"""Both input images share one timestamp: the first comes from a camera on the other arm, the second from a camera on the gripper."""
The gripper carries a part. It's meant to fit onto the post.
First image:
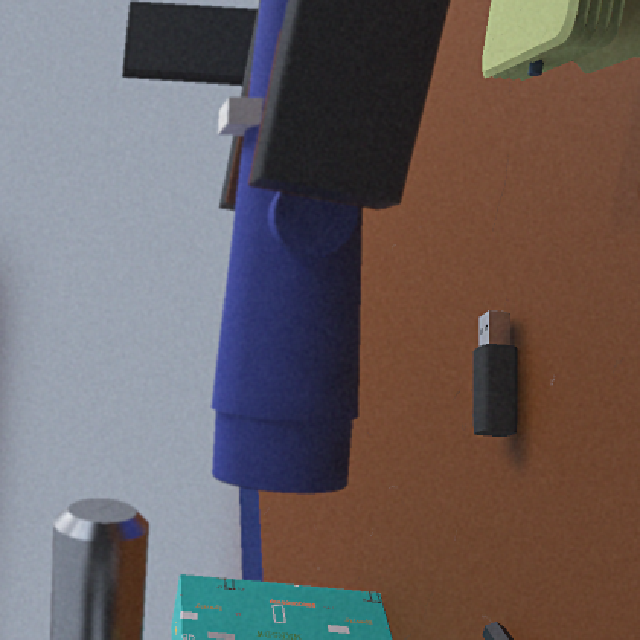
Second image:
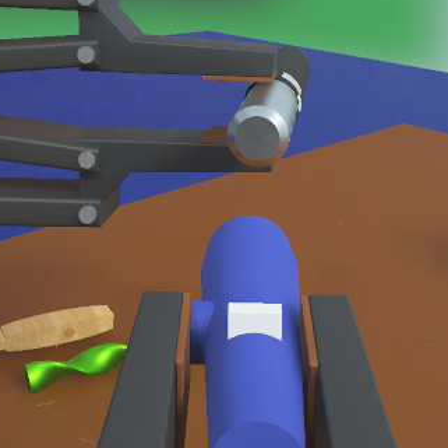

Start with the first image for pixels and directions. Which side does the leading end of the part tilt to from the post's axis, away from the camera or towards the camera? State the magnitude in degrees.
Towards, 7°
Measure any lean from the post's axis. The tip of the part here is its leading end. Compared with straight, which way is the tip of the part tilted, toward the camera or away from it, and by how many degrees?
Toward the camera, 7°
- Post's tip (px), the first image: [101, 510]
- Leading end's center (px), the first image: [278, 479]
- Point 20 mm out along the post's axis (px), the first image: [107, 374]
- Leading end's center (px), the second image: [248, 256]
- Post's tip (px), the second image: [257, 138]
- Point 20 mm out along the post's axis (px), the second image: [247, 161]
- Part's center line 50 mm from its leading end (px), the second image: [253, 376]
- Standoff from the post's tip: 6 mm
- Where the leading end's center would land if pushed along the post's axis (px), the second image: [251, 247]
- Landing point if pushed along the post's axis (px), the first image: [274, 518]
